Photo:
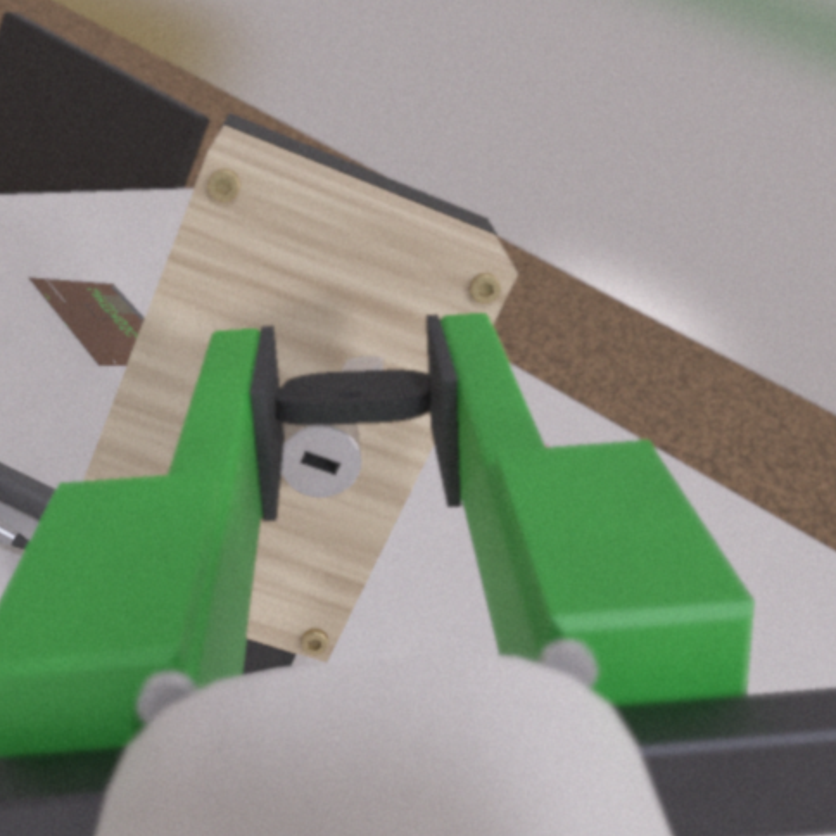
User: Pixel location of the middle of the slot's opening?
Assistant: [320, 462]
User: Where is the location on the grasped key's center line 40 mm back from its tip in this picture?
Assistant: [350, 406]
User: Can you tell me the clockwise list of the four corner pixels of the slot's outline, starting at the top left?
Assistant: [305, 450], [341, 462], [335, 475], [299, 463]
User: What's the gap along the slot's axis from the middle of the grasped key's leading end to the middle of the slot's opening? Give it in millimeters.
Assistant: 2 mm
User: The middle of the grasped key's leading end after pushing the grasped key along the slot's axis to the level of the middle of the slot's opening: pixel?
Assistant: [367, 358]
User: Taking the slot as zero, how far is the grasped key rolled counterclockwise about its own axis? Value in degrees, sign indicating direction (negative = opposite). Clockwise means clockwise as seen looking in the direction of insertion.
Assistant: 26
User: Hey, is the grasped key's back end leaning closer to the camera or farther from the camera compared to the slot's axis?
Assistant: Closer
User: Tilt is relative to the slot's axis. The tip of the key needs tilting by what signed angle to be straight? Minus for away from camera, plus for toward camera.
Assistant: +13°
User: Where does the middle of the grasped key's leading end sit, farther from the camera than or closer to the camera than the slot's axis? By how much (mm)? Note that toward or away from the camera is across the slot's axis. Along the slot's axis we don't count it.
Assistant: Closer, 24 mm
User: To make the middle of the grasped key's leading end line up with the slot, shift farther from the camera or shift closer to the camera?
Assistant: Farther
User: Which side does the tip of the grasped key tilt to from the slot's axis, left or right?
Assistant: Right
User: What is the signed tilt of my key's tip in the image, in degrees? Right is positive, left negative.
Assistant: 6°
